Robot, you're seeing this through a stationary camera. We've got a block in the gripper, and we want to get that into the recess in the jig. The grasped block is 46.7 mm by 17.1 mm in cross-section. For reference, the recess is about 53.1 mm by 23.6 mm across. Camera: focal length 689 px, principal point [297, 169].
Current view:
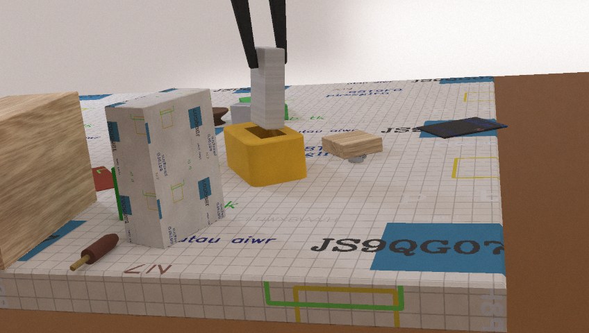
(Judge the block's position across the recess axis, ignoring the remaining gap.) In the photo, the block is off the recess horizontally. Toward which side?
The right side

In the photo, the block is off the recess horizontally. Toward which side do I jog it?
The left side

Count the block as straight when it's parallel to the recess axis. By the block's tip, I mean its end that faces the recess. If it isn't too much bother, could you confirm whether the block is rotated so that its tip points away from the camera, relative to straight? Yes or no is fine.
No

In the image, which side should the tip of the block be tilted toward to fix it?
Right

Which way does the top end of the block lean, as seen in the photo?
Right

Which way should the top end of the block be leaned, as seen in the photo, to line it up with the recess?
Left
